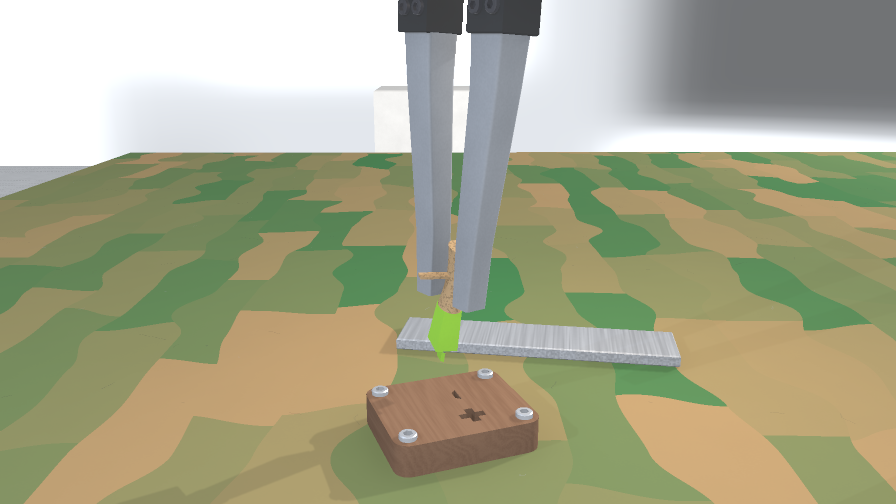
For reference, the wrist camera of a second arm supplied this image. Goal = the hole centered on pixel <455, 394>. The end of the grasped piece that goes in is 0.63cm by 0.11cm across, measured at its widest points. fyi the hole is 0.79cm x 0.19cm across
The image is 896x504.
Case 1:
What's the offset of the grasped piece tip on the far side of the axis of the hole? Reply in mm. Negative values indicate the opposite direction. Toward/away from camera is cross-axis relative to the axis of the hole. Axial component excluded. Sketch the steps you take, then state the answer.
Tip at (439, 357), hole at (455, 394)
Gap along the axis ≈ 12.2 mm
Pushed straight in, it lands at (439, 385)
Its miss has a component of 8.9 px further from the camera
Scale that way ≈ 1.16 px/mm
Offset = 8.9 / 1.16 = 7.7 mm
So: +7.7

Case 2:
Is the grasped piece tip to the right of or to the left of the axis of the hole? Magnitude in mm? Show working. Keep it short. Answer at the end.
Tip at (439, 357), hole at (455, 394)
Gap along the axis ≈ 12.2 mm
Pushed straight in, it lands at (439, 385)
Its miss has a component of 15.8 px to the left
Scale that way ≈ 2.54 px/mm
Offset = 15.8 / 2.54 = 6.2 mm
So: 6.2 mm left

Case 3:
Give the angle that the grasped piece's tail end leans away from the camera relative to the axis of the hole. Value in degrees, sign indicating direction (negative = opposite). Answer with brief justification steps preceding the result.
If it were straight, the grasped piece would be seen about 66° from end-on
It's seen about 56° from end-on
Its tail end leans 66 - 56 = 10° nearer to the camera, so its tip points further from the camera
So: -10

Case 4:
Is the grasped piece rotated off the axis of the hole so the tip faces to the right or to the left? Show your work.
Tip at (439, 357)
30 mm back along its center line: (452, 292)
If it were straight, that would be at (439, 285)
The difference has a component of 12.7 px to the right
At about 2.63 px/mm, that's 12.7 / 2.63 = 4.8 mm
Its tail end leans asin(4.8 / 30) = 9° that way, so its tip points to the left
So: Left
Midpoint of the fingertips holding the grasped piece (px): (450, 299)
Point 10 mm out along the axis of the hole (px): (455, 371)
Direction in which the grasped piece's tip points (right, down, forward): [-0.16, 0.88, 0.44]
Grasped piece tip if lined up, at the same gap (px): (455, 365)
